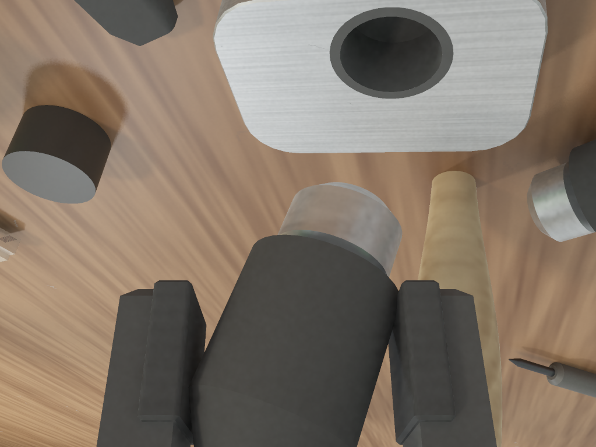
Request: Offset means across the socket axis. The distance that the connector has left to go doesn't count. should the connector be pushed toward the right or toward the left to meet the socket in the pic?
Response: toward the right
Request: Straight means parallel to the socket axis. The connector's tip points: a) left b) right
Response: b
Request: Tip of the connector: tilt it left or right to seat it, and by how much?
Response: Left by 12.9°
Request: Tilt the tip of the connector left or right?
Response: Left
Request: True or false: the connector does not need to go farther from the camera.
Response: True
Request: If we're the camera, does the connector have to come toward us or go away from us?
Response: toward us
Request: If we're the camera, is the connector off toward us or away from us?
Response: away from us
